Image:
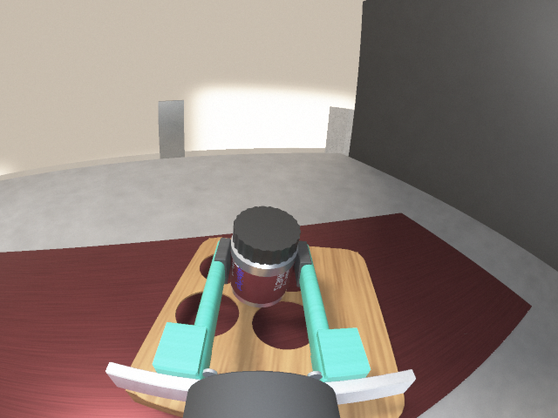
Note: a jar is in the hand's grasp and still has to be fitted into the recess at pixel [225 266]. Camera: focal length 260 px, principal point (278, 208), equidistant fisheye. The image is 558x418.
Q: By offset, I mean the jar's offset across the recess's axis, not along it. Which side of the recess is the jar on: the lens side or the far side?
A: the lens side

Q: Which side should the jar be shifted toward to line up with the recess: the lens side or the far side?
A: the far side

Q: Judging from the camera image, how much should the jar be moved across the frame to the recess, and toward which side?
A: 26.7 mm toward the left

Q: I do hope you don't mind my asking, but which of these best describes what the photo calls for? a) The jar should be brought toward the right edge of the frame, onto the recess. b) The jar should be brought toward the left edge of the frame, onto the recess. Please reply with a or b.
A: b

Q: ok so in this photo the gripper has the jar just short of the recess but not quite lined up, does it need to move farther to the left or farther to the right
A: farther to the left

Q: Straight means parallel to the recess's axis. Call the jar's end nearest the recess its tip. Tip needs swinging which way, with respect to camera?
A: Toward the camera.

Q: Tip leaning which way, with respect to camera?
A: Away from the camera.

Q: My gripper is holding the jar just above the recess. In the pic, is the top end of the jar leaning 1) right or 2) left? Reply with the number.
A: 1

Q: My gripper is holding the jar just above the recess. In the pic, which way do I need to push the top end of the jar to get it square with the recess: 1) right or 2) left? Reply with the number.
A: 2
